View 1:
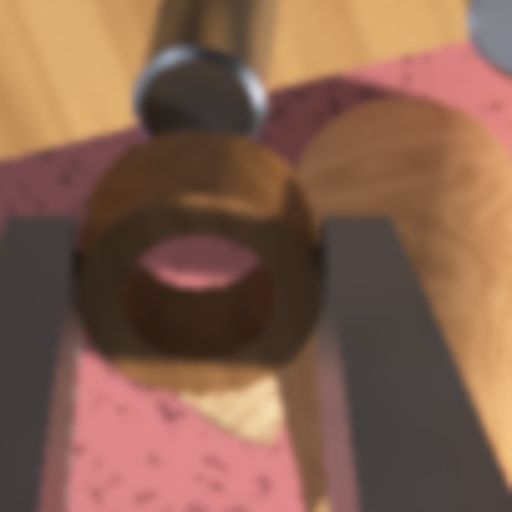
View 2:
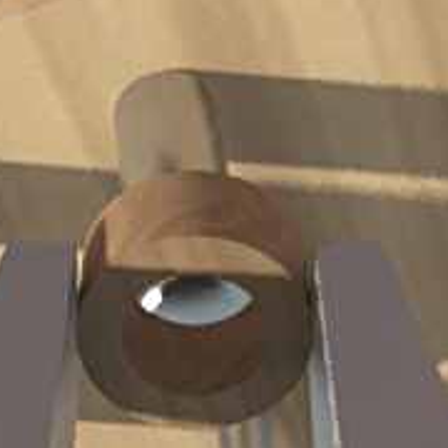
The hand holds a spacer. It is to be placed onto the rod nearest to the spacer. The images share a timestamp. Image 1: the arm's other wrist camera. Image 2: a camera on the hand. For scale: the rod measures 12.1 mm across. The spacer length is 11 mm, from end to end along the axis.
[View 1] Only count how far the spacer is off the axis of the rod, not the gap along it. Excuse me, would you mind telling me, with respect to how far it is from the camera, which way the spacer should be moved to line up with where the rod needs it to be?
Nearer the camera
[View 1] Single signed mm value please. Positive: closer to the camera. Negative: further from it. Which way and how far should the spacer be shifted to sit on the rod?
9.9
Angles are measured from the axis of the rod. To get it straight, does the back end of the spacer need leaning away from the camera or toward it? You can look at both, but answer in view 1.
Toward the camera
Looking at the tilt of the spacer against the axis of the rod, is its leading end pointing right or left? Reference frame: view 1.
Left
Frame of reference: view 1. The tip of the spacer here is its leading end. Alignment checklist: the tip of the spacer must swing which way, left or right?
right
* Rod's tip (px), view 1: (197, 111)
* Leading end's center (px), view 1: (199, 228)
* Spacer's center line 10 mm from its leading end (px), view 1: (199, 291)
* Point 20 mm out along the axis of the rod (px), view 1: (173, 222)
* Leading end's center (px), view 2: (194, 266)
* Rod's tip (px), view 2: (196, 328)
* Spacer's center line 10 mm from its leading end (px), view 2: (194, 329)
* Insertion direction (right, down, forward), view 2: [-0.08, -0.63, 0.77]
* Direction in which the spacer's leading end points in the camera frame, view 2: [0.01, -0.59, 0.81]
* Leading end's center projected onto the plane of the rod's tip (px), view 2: (191, 244)
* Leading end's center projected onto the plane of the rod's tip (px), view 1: (202, 209)
